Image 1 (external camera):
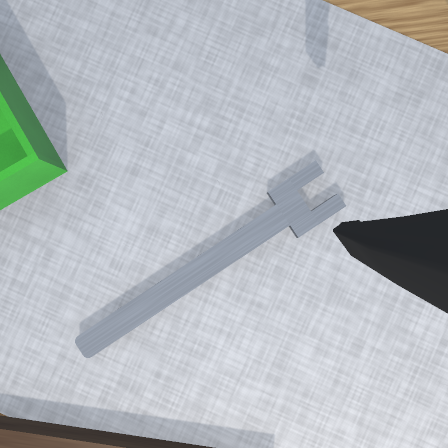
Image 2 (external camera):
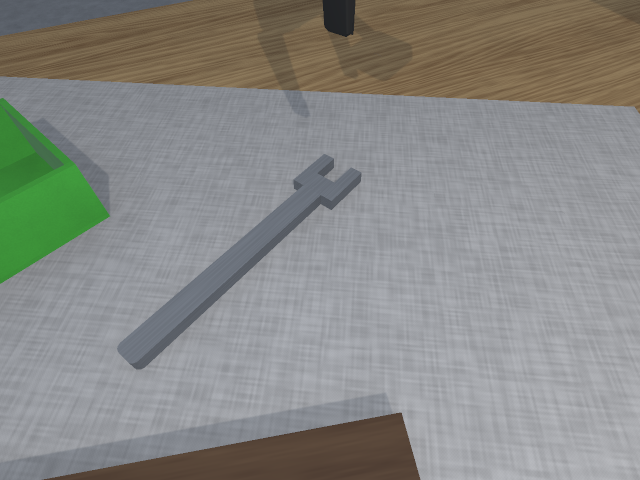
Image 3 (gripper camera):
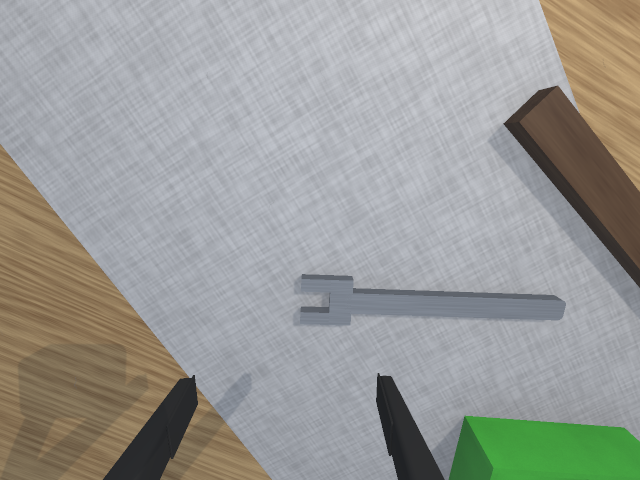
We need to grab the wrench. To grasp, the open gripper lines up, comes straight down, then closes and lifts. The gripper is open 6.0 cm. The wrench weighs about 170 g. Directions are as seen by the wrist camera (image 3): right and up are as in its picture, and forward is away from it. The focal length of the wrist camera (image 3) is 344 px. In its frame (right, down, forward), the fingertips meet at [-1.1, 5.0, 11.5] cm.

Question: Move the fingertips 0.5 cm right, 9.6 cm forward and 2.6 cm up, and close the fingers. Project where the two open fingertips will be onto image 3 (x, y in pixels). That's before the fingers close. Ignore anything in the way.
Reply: [261, 278] and [358, 278]

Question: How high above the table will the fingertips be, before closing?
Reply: 0.6 cm

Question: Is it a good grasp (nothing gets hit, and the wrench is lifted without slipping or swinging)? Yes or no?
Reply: Yes

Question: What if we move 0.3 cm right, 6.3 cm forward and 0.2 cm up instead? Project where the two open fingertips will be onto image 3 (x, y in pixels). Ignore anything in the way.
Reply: [247, 332] and [363, 331]

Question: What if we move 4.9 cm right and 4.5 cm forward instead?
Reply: [337, 347] and [466, 346]
